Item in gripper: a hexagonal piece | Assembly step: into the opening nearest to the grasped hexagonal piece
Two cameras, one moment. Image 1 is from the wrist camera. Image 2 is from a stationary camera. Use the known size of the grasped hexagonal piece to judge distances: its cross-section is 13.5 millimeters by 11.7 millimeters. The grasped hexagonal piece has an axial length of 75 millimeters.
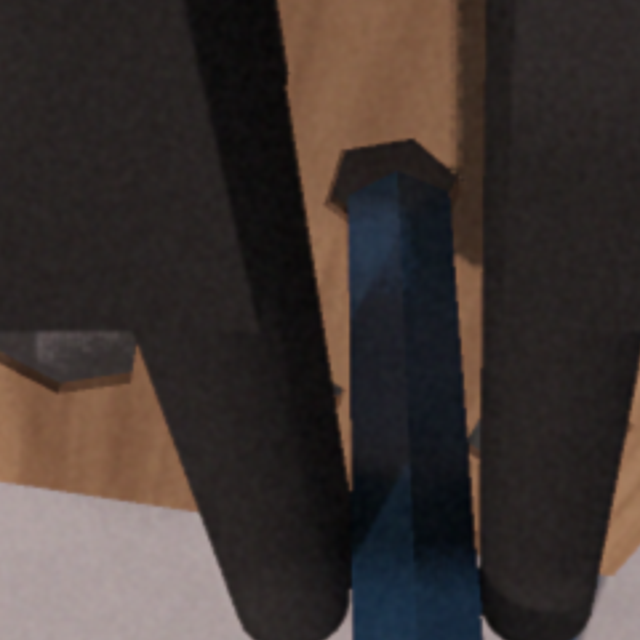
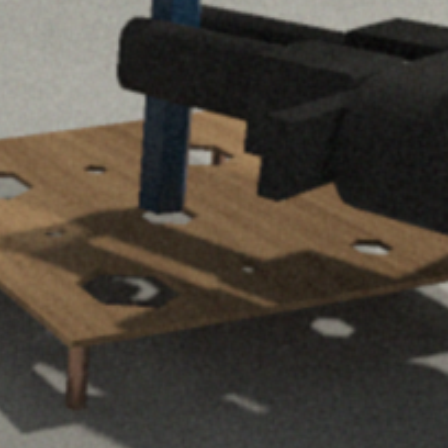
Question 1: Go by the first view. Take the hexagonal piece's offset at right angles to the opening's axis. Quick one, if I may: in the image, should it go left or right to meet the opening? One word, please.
left
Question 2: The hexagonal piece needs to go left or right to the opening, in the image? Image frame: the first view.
Left
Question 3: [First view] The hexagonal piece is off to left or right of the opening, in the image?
Right
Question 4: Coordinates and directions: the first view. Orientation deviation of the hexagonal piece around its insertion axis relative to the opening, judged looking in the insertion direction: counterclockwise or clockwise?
counterclockwise
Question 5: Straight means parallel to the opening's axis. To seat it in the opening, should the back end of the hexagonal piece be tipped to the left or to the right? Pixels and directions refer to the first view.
left
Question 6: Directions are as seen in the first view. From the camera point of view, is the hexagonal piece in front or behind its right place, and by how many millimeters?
Behind, 2 mm
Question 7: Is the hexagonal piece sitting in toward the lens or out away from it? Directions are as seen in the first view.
out
